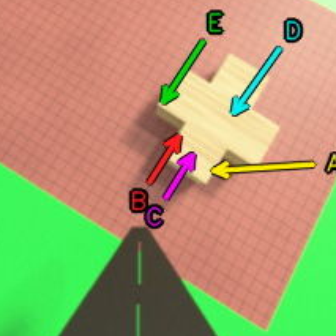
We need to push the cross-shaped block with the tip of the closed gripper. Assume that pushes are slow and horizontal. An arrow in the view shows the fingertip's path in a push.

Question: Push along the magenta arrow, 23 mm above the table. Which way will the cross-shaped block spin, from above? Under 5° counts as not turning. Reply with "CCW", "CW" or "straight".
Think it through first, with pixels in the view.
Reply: The push goes from (166, 197) to (192, 155).
In the view, it goes mostly up.
The center of mass is at (213, 120).
The push's line passes through the center of mass.
Pushing up, through the center of mass, slides it with almost no turn.
Answer: straight
